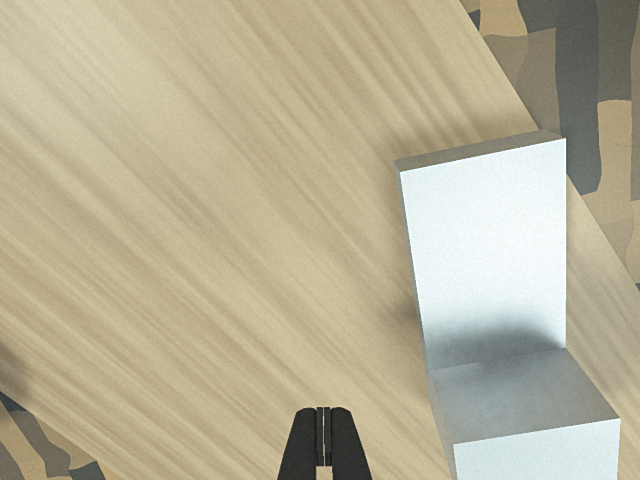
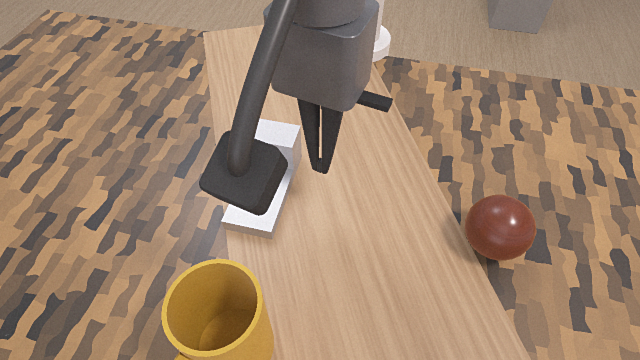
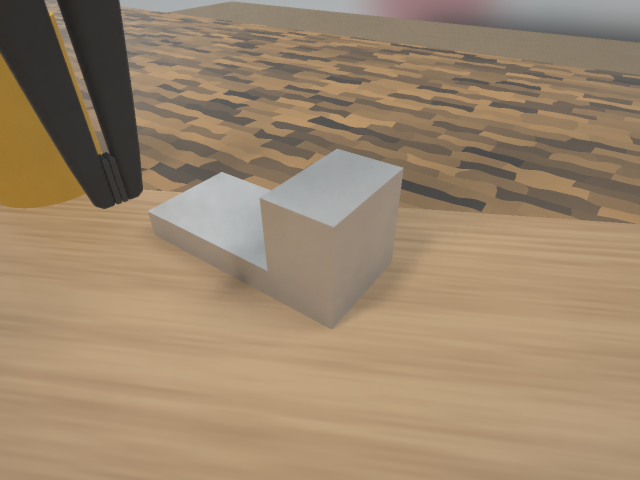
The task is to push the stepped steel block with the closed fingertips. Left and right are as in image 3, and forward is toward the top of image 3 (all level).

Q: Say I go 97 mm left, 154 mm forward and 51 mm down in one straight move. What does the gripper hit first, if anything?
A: The mug
